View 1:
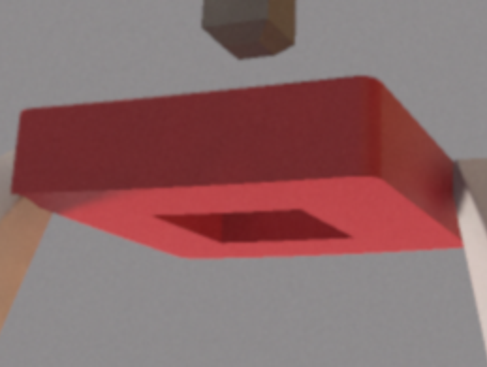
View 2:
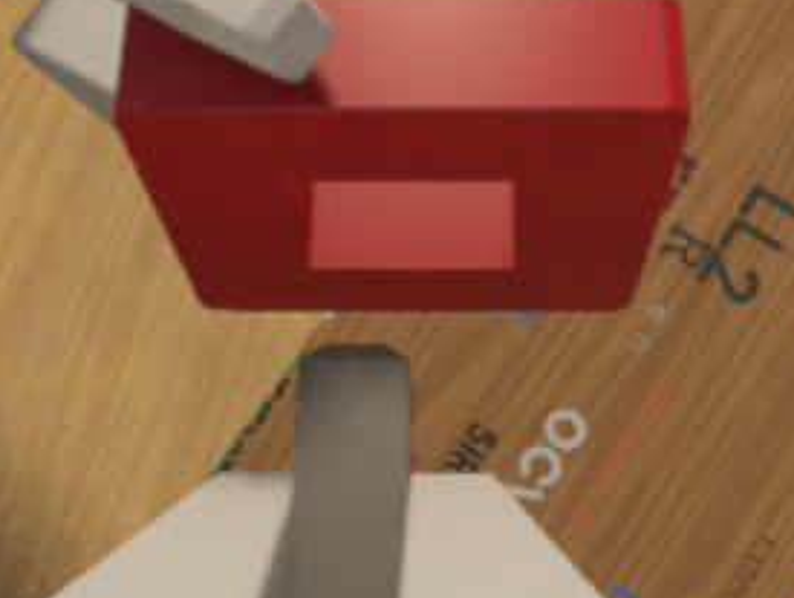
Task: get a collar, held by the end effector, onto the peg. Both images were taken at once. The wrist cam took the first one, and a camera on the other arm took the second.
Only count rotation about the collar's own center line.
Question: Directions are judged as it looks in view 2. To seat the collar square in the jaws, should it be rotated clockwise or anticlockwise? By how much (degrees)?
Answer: 20° anticlockwise
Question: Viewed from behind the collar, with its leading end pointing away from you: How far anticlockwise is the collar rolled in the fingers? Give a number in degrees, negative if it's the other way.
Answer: +20
